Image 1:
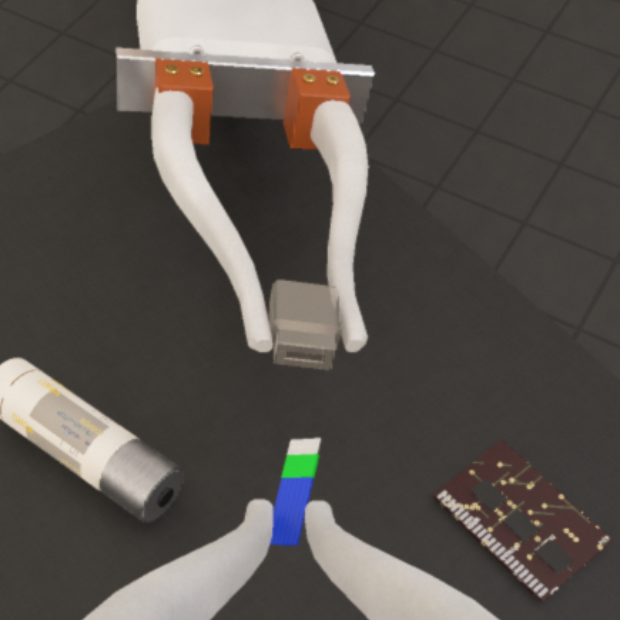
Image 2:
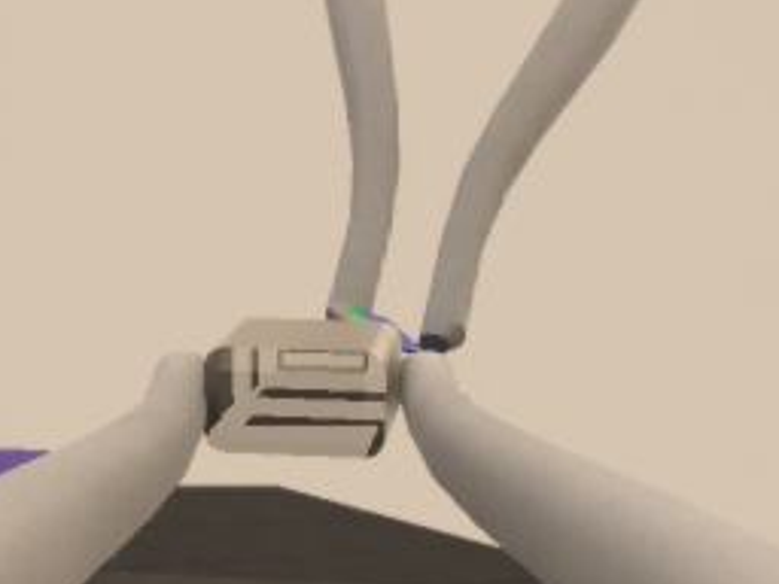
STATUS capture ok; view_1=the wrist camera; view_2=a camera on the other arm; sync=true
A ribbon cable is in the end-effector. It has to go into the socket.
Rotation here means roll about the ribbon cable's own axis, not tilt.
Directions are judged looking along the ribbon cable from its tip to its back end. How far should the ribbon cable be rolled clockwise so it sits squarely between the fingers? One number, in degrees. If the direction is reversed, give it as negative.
-30
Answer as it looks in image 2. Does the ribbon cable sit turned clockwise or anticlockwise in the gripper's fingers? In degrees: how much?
30 degrees clockwise
